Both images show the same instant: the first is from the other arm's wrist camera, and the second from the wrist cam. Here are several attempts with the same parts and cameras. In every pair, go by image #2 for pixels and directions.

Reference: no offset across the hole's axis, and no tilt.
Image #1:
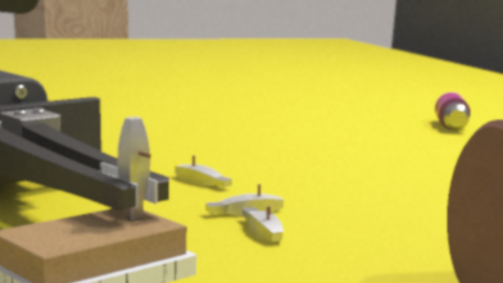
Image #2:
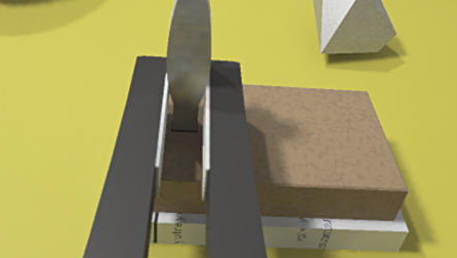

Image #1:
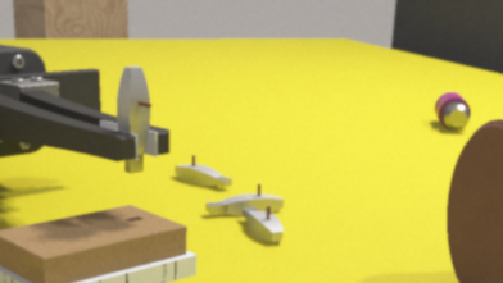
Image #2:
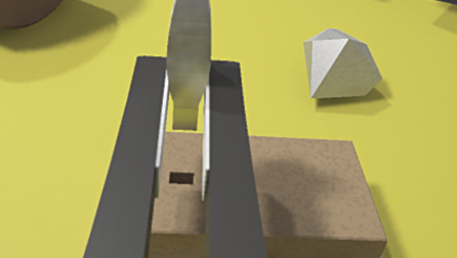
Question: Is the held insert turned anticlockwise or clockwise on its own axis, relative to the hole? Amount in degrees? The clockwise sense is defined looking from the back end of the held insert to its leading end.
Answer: 0.0 degrees
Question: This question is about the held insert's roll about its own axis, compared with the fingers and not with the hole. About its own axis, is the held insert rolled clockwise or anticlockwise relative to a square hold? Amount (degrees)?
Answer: 0.0 degrees
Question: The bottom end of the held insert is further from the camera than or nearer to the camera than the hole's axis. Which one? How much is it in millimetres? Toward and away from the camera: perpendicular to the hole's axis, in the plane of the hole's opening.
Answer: 0 mm

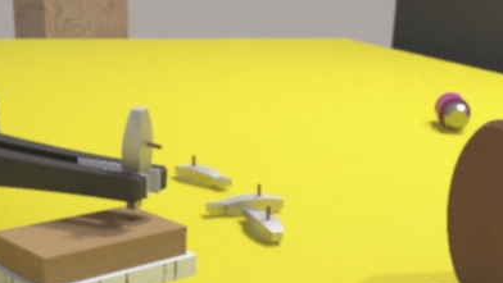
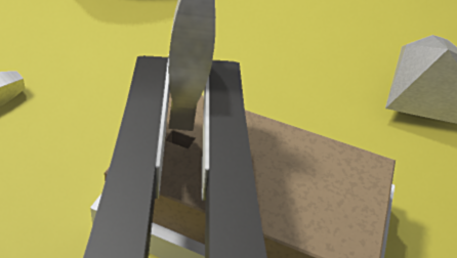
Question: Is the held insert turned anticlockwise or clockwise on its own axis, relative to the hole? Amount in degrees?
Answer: anticlockwise, 23.4 degrees
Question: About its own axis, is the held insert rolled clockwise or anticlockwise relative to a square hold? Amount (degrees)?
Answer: anticlockwise, 0.2 degrees
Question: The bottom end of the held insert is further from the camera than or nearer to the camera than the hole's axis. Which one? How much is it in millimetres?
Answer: 0 mm
